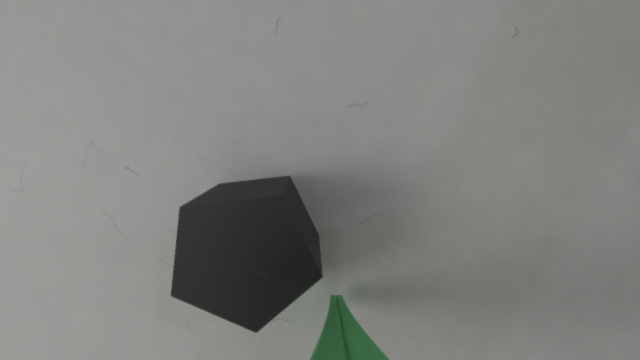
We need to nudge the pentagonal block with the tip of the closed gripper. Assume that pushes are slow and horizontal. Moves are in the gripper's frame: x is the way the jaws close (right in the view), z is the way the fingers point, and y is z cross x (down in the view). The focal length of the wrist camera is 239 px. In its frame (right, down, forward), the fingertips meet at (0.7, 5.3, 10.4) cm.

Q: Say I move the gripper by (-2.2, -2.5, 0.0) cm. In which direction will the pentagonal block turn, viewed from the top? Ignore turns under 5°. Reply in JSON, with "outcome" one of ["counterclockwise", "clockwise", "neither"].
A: {"outcome": "neither"}
